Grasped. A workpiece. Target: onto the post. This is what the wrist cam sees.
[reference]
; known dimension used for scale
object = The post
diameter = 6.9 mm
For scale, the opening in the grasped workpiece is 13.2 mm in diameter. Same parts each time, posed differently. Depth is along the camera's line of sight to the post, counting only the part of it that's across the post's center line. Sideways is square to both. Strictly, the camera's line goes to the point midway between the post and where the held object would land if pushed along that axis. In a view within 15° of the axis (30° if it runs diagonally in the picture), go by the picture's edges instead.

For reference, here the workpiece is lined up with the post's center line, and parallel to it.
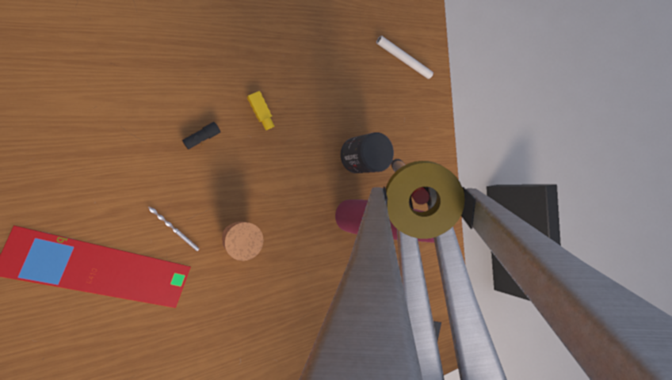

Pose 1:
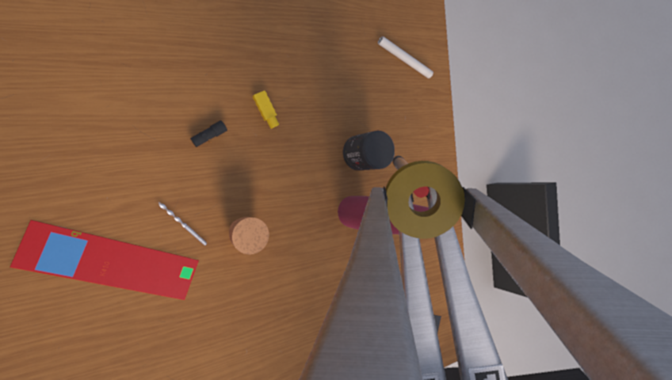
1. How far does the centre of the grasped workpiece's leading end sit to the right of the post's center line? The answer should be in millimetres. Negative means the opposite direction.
-1.9
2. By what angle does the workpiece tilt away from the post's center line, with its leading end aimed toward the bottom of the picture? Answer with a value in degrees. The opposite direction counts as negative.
0
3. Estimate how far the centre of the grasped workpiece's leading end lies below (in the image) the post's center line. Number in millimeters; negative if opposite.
0.3
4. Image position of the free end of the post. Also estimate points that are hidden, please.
(421,190)
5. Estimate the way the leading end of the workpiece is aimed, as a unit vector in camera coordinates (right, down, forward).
[0.07, -0.22, 0.97]

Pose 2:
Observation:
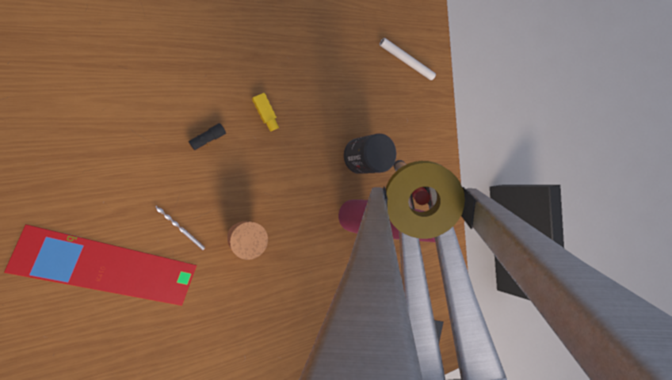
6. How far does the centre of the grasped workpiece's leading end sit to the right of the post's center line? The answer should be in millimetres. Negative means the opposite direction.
-1.3
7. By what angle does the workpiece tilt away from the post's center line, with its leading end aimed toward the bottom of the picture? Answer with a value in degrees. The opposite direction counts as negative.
0
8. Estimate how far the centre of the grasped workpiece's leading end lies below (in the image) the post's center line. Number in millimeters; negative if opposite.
-1.5
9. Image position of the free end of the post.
(422,198)
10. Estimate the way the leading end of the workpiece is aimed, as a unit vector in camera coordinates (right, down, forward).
[0.07, -0.21, 0.97]

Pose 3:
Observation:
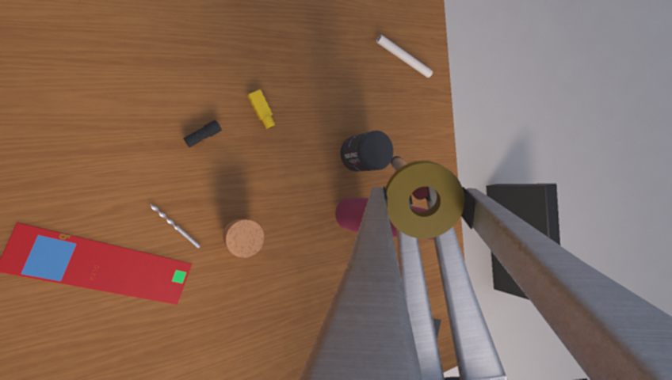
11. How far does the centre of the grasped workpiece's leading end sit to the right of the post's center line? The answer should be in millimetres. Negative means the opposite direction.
0.0
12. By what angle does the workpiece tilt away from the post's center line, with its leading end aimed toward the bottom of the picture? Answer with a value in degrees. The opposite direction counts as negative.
0
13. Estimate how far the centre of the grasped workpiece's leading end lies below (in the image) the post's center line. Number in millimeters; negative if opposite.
1.5
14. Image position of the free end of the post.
(420,192)
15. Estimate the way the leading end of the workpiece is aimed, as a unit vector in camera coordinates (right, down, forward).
[0.06, -0.21, 0.97]

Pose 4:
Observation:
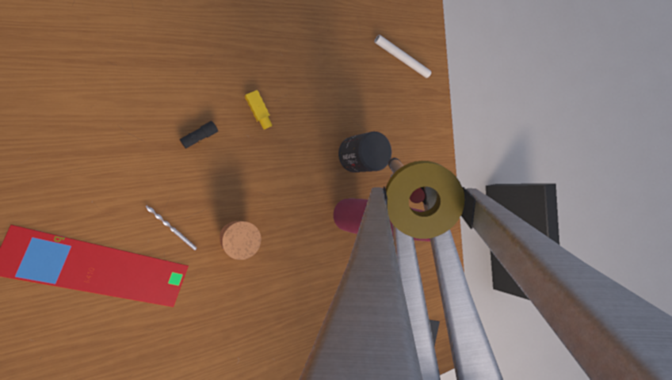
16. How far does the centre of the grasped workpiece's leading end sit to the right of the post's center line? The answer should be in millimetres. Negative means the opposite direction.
1.9
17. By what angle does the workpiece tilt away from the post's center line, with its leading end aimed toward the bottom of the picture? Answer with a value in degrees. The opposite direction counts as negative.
0
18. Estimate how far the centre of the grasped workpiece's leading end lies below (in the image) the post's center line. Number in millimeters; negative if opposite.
0.5
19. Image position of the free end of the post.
(416,195)
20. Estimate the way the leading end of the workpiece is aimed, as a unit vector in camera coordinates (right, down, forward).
[0.06, -0.22, 0.97]

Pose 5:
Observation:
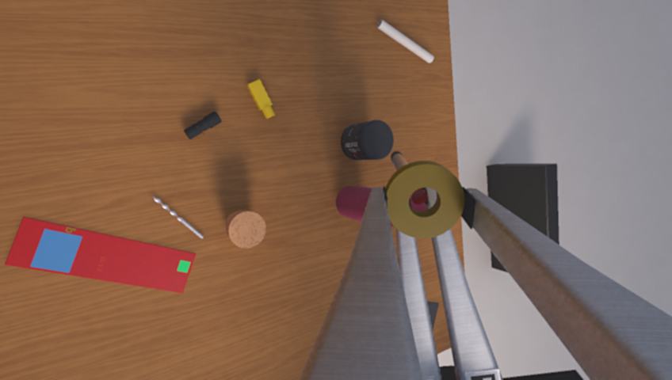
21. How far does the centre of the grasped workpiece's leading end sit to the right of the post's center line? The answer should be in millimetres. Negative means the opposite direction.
1.0
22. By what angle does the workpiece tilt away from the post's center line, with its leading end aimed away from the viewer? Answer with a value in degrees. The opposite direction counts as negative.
0
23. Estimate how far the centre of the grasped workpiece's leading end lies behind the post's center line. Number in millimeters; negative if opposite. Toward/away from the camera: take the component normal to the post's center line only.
-1.8
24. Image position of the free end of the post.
(419,197)
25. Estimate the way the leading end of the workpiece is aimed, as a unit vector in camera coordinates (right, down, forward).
[0.06, -0.27, 0.96]
